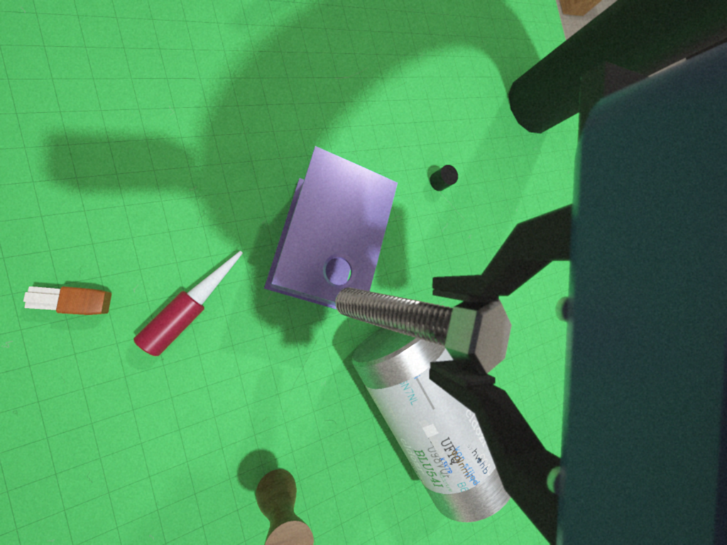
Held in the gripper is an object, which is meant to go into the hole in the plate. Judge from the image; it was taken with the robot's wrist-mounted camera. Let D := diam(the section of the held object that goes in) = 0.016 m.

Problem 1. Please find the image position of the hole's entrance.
(340, 270)
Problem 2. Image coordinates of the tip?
(346, 301)
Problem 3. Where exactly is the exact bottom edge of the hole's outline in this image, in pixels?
(342, 284)
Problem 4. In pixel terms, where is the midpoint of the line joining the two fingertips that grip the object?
(444, 327)
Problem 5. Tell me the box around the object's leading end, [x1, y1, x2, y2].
[335, 288, 356, 314]
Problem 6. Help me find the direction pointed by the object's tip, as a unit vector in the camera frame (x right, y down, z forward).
[-0.64, -0.08, 0.76]
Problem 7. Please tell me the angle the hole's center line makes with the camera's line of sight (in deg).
18°
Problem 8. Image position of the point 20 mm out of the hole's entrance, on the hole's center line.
(350, 266)
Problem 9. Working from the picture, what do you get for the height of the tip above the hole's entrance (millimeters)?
13 mm
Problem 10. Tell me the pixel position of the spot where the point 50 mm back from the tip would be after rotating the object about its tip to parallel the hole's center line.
(384, 299)
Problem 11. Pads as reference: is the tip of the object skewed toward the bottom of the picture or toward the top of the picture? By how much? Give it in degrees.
Up, 2°
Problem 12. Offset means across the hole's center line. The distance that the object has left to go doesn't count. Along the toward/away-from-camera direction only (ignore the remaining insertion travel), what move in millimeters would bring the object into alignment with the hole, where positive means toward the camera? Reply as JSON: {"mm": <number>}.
{"mm": -4}
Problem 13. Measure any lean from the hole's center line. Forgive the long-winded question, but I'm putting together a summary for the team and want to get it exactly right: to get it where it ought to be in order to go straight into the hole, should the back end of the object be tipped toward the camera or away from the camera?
Toward
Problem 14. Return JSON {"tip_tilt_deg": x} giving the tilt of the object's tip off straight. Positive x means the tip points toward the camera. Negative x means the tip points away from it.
{"tip_tilt_deg": 17}
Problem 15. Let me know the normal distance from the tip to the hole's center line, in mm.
18 mm
